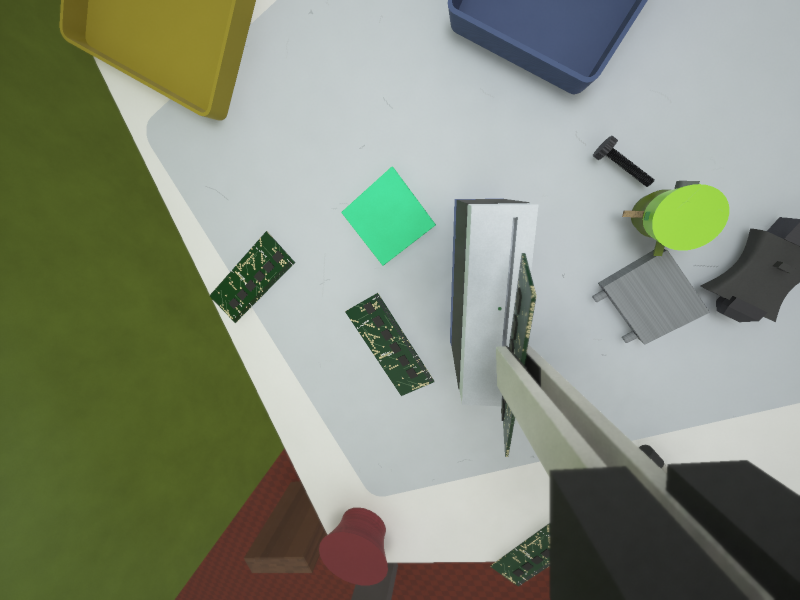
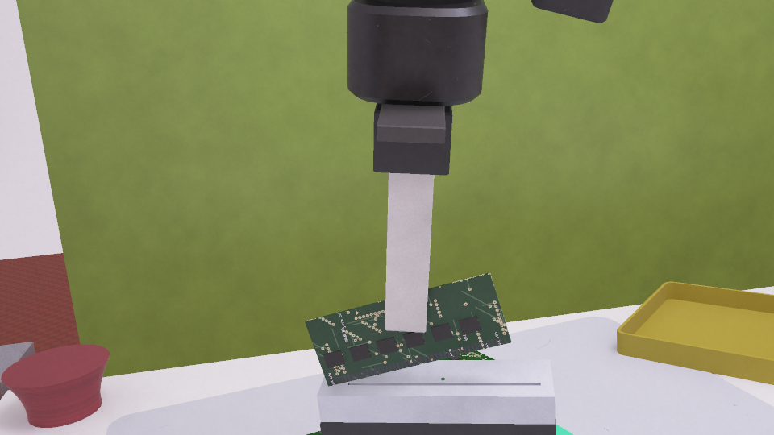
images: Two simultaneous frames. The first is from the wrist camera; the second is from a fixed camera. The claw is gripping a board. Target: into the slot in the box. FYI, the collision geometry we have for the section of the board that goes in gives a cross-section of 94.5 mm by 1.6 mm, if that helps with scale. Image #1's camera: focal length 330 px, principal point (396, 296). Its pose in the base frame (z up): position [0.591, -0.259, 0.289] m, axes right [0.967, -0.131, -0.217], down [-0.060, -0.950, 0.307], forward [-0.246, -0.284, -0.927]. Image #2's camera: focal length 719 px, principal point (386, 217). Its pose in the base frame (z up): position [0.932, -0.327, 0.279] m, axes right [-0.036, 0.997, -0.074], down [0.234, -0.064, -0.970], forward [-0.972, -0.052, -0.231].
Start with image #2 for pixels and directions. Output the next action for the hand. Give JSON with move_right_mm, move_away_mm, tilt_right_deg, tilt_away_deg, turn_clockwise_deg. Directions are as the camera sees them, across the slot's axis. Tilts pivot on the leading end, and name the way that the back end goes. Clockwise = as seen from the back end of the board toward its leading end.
{"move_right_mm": 11.5, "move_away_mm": -1.0, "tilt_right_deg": 13, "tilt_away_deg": -10, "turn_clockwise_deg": 1}

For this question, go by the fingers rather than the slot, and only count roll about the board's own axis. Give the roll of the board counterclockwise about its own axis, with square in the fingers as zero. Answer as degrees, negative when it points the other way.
-1
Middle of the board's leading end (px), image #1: (511, 337)
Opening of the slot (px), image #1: (507, 308)
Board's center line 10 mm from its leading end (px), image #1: (513, 350)
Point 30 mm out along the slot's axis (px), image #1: (522, 331)
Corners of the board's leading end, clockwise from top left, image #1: (520, 257), (524, 257), (504, 397), (501, 397)
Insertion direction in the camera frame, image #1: [0.08, -0.31, 0.95]
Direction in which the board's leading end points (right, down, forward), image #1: [0.21, -0.53, 0.82]
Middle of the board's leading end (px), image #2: (417, 364)
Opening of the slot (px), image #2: (442, 383)
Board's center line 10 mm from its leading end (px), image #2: (411, 346)
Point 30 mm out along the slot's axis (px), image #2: (438, 330)
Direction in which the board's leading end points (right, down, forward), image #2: [0.31, 0.93, 0.18]
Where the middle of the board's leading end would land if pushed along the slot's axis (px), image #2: (419, 384)
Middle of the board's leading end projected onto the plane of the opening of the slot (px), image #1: (506, 328)
